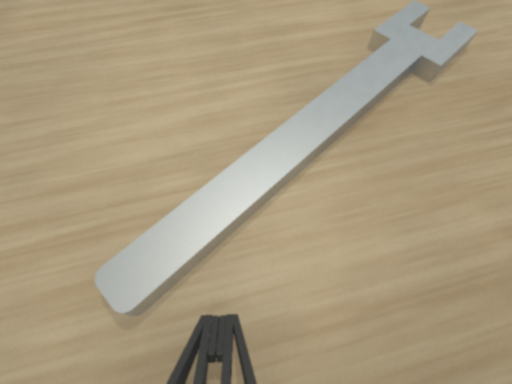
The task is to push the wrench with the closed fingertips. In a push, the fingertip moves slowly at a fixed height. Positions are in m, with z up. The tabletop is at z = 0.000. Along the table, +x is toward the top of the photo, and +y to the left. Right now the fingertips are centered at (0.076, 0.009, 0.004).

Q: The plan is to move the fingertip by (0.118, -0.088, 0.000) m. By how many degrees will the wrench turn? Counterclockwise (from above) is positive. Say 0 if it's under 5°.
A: 0

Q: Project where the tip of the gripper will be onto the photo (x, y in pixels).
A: (401, 74)

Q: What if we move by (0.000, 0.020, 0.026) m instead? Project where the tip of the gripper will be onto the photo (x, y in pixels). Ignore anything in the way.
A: (127, 309)
